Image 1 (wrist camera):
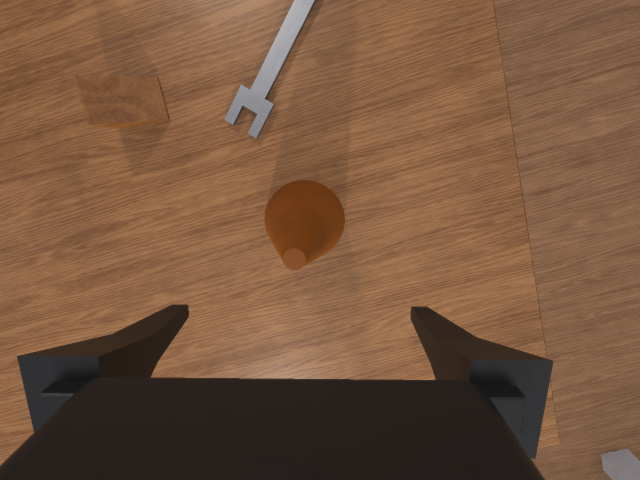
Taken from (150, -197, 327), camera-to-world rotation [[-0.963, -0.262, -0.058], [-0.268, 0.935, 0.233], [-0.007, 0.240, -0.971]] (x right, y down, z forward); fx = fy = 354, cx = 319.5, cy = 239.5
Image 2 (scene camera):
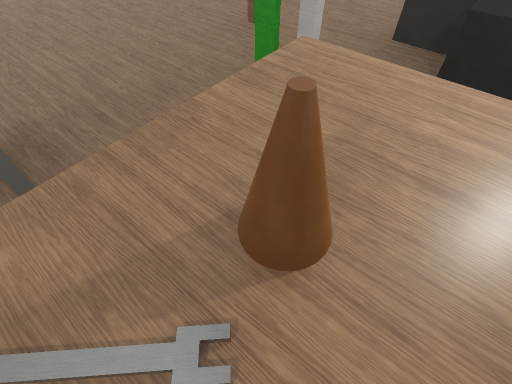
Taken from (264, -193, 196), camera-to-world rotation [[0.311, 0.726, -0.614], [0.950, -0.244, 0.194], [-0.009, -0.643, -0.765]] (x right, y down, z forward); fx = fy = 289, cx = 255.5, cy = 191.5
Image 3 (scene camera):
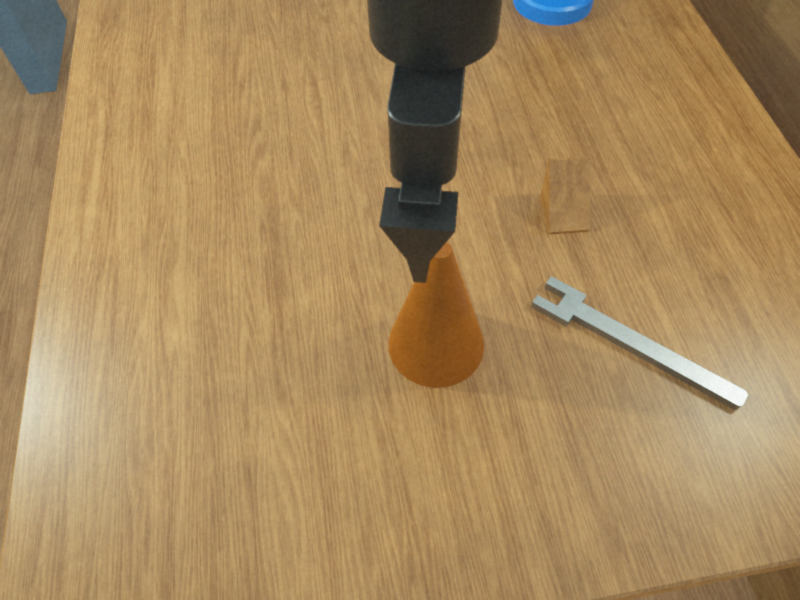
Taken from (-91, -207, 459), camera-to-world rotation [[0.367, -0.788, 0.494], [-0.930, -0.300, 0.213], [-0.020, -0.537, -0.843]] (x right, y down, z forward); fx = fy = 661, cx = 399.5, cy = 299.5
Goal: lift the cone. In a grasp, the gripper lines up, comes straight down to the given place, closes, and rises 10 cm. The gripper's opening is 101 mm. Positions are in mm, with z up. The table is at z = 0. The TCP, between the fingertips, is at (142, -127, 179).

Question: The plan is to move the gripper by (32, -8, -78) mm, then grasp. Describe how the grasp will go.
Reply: It slips out as the fingers close.

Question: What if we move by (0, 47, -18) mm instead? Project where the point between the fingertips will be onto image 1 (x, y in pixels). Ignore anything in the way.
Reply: (279, 374)

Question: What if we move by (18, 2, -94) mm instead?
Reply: (283, 249)

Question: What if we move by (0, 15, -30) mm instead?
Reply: (295, 312)

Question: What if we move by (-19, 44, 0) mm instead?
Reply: (313, 401)
